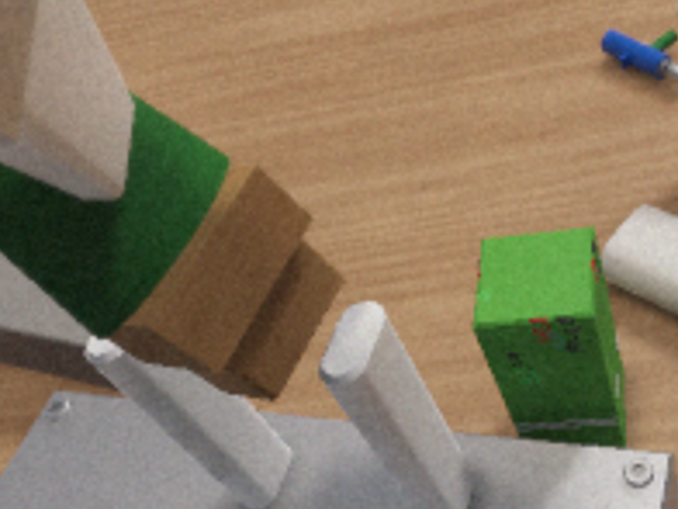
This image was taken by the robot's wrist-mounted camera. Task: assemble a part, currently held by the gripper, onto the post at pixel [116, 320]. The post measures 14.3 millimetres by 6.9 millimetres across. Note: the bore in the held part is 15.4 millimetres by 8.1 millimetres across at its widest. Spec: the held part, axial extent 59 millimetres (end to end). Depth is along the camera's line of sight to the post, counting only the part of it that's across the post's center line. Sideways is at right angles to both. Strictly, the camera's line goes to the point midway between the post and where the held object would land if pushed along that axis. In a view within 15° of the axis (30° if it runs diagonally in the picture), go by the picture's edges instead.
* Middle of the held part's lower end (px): [285, 334]
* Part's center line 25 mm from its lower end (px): [129, 215]
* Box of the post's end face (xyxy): [88, 289, 143, 354]
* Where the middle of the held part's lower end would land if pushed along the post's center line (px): [297, 351]

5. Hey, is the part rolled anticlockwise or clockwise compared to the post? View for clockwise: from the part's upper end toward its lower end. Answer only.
Clockwise

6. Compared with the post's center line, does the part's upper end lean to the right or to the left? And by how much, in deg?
Left, 13 degrees

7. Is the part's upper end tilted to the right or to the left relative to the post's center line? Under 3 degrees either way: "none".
Left

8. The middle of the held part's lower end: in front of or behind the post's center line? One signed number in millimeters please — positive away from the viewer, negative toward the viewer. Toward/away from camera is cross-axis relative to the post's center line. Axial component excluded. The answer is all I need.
-27.5

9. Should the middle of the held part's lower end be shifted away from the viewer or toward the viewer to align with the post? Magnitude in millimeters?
Away, 27.5 mm

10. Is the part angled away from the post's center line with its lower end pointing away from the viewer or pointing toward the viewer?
Toward

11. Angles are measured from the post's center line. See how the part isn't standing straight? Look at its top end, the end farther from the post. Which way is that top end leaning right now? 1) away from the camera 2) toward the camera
1
